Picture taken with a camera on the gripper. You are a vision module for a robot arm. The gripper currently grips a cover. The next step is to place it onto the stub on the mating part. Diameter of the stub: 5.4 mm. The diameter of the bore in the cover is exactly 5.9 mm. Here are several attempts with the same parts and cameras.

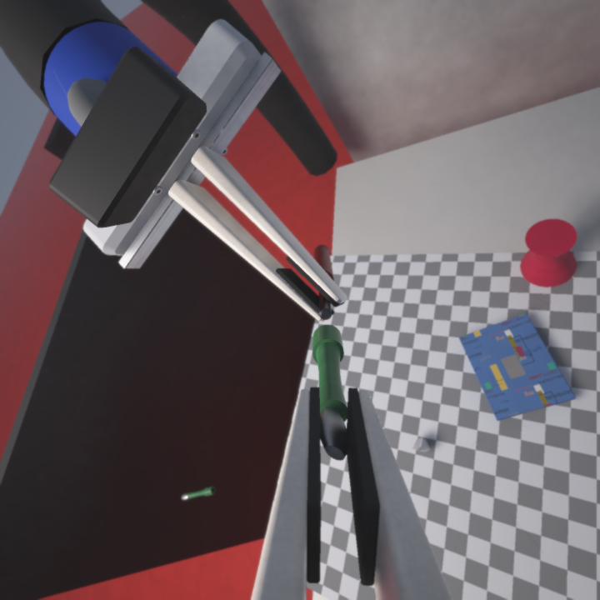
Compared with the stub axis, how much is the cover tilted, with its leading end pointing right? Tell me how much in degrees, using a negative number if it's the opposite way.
0.0
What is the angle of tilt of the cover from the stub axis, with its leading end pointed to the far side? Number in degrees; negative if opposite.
0.0
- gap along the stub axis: 23.1 mm

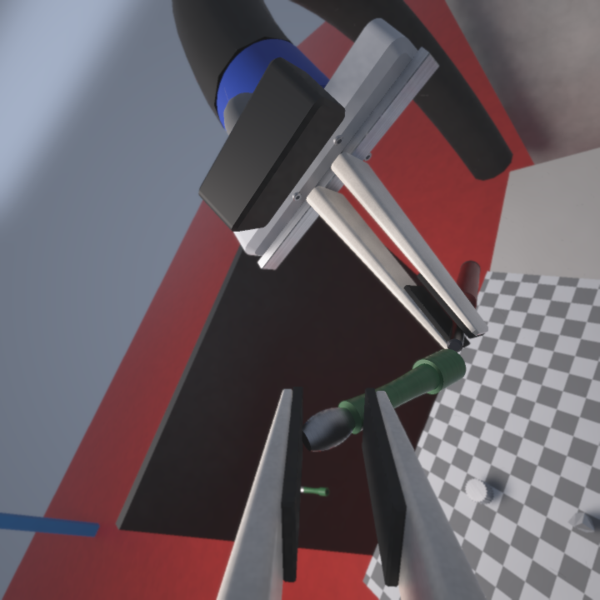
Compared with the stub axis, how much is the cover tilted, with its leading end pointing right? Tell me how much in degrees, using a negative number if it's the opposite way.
26.1
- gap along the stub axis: 18.4 mm
